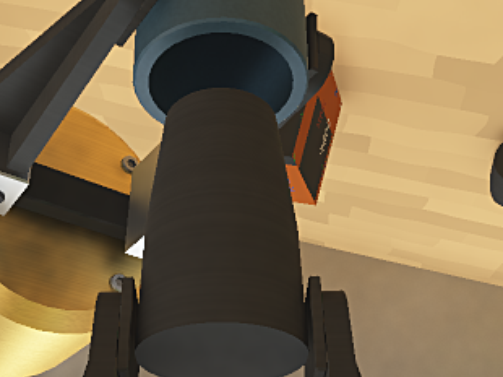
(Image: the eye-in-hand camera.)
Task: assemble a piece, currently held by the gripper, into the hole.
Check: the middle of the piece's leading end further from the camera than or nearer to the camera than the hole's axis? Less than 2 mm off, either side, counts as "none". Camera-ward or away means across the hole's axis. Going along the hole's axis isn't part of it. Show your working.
Leading end at (220, 125), hole at (220, 86)
Gap along the axis ≈ 8.1 mm
Pushed straight in, it lands at (220, 86)
Its miss has a component of 0.0 px nearer to the camera
Scale that way ≈ 4.1 px/mm
Offset = 0.0 / 4.1 = 0.0 mm
Answer: none
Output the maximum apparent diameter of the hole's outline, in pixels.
145 px
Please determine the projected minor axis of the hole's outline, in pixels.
99 px
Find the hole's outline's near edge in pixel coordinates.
(220, 32)
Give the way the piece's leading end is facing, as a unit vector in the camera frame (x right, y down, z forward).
[0.00, -0.91, 0.41]
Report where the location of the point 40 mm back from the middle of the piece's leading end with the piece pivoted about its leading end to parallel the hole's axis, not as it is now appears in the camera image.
(221, 355)
